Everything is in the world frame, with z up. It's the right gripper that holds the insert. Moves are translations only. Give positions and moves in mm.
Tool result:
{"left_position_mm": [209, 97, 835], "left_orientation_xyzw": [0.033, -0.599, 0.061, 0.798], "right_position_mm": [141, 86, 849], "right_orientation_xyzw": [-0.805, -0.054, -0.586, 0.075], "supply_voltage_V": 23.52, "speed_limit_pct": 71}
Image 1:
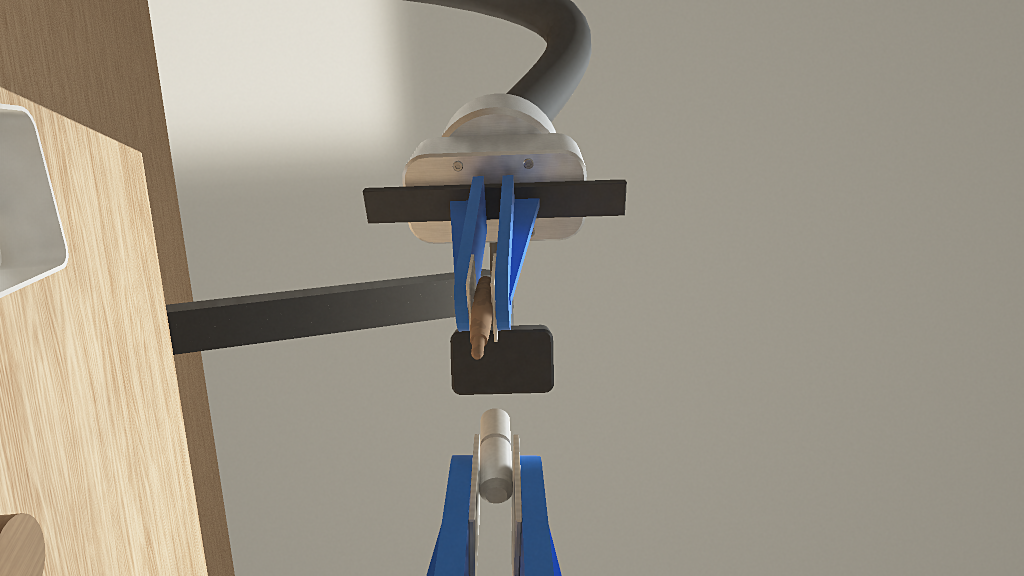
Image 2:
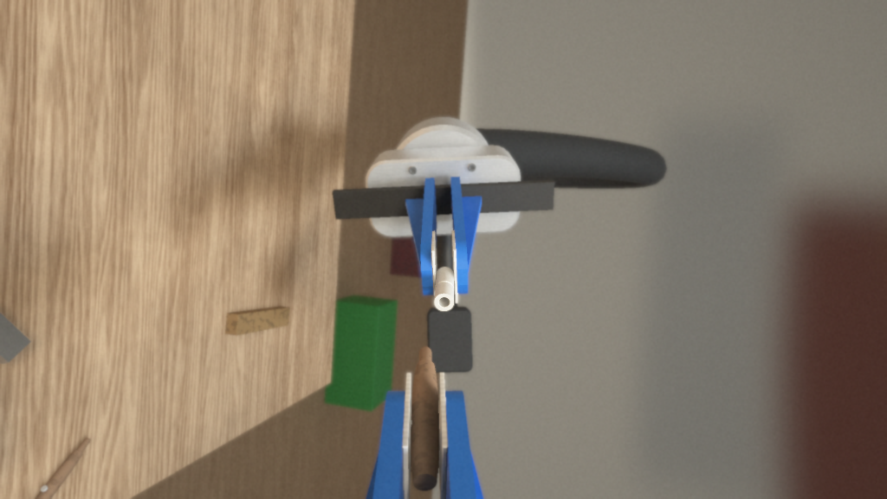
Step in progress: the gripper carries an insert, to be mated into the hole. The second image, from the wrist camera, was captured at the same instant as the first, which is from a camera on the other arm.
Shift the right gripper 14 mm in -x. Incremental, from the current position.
[-14, 0, 0]
